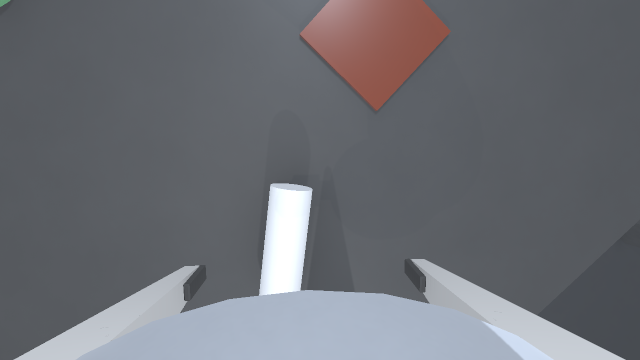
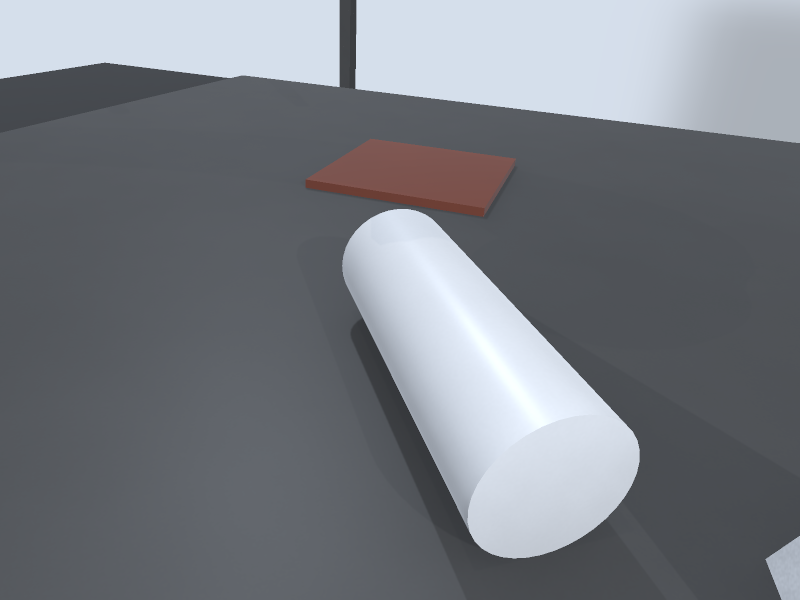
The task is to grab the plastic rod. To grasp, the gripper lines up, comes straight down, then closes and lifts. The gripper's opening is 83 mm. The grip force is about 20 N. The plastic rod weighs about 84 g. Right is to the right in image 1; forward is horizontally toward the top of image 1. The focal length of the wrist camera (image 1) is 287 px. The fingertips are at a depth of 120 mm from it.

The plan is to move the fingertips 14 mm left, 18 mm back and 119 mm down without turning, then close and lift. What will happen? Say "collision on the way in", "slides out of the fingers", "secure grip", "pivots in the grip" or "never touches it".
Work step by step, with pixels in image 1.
Open fingertips: (239, 229) and (339, 226)
Their height above the table: 18 mm
Way in: clear.
The fingers overlap it by 17 mm from their tips.
Width at the pads: 35 mm
Once gripped, the pads press on it about 10° from head-on.
Weight: about 84 g
Center of mass: (285, 244), 14 mm horizontally from the middle of where it's gripped
The pads can hold that.
Answer: secure grip

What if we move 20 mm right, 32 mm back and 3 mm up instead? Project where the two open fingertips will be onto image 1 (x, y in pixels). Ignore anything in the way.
(255, 347) and (449, 338)

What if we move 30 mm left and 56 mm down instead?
(188, 231) and (325, 228)
